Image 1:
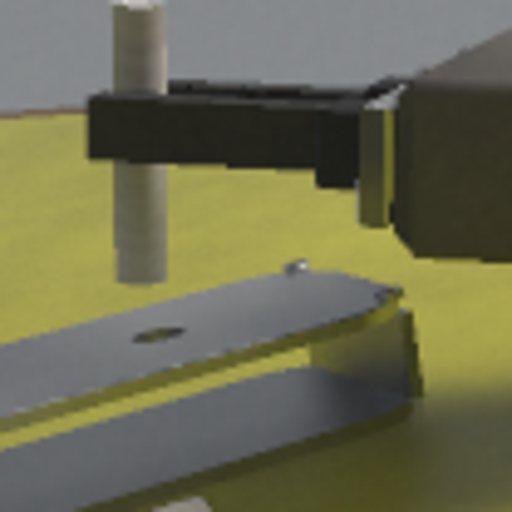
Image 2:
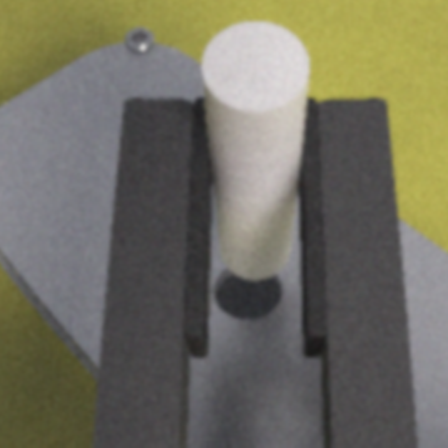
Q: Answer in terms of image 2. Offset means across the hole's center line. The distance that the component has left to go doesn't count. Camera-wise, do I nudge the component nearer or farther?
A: nearer
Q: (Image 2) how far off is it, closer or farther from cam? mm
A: farther, 1.9 mm
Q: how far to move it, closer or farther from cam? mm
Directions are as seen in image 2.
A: closer, 1.9 mm
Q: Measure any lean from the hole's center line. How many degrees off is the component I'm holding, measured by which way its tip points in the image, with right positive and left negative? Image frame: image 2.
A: -2°
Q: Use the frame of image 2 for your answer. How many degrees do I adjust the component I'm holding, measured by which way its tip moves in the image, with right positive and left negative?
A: 2°
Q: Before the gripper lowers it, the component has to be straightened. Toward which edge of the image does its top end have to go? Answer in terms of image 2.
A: Left
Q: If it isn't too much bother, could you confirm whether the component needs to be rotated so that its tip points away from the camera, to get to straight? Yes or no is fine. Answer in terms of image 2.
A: No
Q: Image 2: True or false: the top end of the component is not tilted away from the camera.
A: True
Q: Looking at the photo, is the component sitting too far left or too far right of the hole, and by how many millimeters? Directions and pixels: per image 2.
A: Too far right, 2.2 mm
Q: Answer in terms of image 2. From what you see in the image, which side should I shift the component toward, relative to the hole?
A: The left
